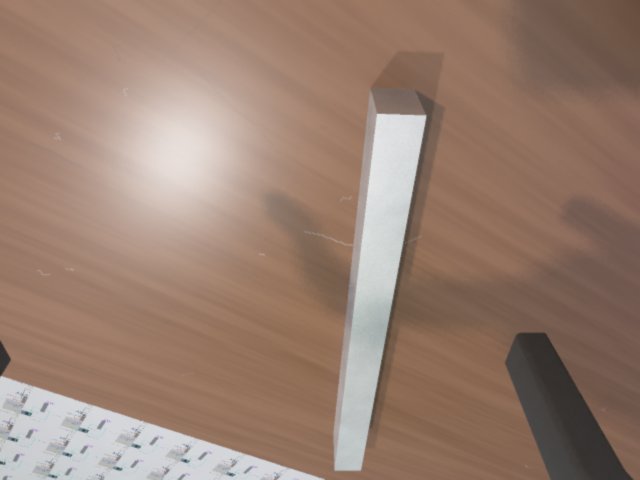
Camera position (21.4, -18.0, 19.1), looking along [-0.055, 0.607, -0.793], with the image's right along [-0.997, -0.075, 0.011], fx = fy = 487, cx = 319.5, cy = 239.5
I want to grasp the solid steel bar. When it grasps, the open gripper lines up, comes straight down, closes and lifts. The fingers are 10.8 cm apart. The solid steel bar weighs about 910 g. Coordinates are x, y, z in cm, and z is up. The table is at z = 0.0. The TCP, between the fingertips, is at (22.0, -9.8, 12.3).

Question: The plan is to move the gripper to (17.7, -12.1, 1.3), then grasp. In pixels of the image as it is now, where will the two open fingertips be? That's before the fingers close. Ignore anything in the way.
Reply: (253, 73) and (546, 79)

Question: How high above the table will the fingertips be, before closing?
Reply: 1.3 cm

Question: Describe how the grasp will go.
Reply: The fingers miss it, and close on air.

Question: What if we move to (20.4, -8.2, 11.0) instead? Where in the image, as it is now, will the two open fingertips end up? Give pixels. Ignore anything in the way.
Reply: (110, 351) and (532, 354)

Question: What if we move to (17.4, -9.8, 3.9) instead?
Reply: (257, 165) and (559, 170)

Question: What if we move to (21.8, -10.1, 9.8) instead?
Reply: (55, 261) and (487, 266)

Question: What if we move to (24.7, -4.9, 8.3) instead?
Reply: (26, 346) and (349, 349)

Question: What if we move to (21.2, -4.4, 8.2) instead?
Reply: (136, 358) and (446, 360)
